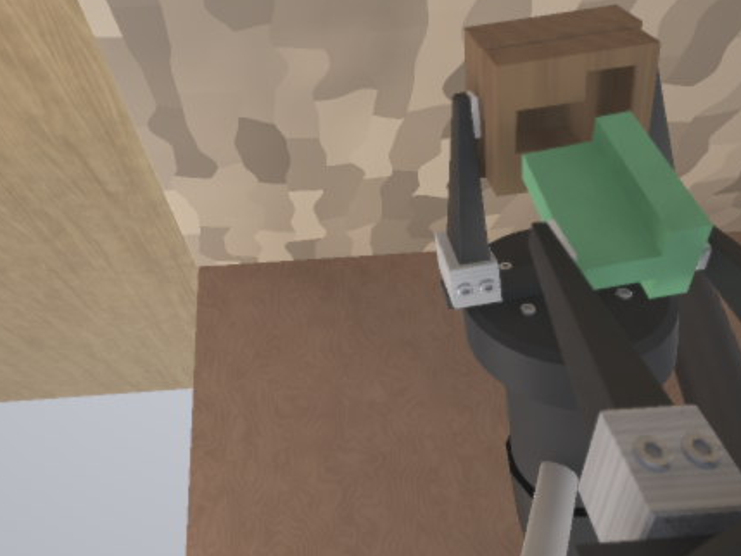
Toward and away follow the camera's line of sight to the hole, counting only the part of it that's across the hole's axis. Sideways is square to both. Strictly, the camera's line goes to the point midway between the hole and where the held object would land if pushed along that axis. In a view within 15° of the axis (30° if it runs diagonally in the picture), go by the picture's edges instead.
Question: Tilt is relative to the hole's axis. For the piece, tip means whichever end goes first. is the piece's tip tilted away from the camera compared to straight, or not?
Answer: no
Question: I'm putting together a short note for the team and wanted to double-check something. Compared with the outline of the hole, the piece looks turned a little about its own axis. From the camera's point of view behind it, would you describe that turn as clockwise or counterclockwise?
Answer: Counterclockwise
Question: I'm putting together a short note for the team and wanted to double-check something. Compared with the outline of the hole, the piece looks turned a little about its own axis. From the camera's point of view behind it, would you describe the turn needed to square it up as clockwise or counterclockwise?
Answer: Clockwise
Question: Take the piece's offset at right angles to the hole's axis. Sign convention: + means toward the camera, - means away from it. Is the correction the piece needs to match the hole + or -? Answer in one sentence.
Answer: The correction is +.
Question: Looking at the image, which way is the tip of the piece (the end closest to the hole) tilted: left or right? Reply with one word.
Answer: right
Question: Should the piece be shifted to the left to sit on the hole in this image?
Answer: No
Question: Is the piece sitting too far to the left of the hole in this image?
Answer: Yes
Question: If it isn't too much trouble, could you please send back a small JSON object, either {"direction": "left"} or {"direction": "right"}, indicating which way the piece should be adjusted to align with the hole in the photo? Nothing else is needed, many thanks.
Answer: {"direction": "right"}
